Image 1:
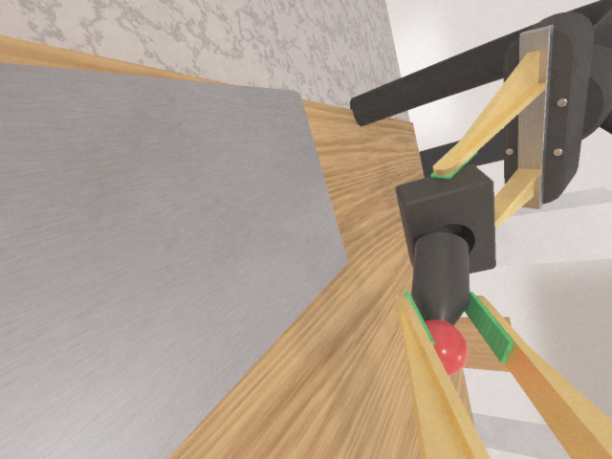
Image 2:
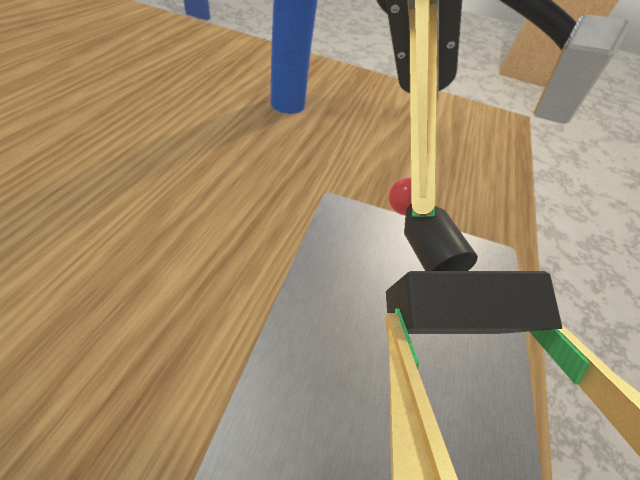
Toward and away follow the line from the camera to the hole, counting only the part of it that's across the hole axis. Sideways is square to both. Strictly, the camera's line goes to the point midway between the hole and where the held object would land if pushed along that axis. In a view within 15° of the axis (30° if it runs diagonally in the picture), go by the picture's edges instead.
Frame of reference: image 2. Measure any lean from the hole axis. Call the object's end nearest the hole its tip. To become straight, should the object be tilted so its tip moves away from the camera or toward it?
It should be tilted so its tip moves away from the camera.
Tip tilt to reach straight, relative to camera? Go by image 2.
13° away from the camera.
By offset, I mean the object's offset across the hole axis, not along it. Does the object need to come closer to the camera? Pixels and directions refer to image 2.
Yes.
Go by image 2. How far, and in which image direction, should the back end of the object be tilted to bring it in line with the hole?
22° to the right
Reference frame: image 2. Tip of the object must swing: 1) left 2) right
1
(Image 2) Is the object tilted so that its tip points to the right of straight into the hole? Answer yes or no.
yes
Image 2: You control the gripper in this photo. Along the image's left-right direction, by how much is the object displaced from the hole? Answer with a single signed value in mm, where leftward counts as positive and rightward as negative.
-3.5 mm
